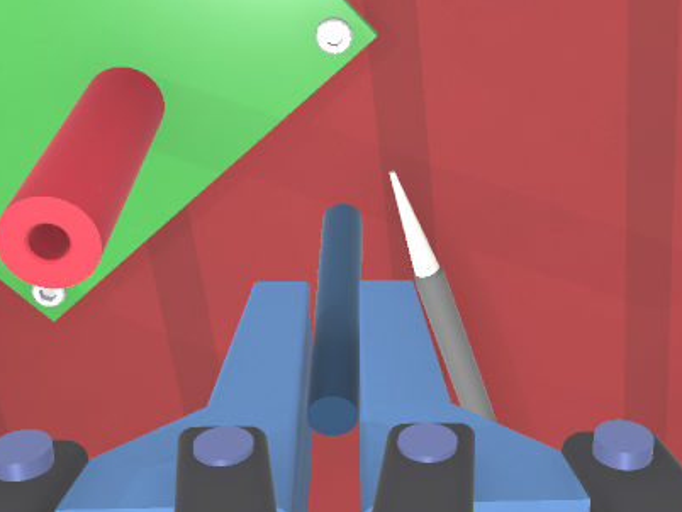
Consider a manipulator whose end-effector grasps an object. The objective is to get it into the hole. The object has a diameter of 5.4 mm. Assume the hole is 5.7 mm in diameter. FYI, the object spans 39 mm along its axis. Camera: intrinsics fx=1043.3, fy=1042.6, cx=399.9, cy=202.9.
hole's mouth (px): (48, 243)
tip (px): (342, 220)
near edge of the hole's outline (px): (52, 225)
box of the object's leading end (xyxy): [322, 203, 362, 237]
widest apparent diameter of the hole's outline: 43 px
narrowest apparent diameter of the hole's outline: 36 px
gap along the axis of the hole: 2.0 mm
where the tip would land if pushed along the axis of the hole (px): (342, 214)
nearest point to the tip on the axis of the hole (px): (44, 250)
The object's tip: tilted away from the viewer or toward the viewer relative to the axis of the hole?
toward
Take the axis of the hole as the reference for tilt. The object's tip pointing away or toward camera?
toward
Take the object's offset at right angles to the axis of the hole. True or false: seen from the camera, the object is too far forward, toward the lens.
True
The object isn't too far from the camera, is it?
No, it isn't.
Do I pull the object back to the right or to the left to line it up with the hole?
left
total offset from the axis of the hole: 40.3 mm
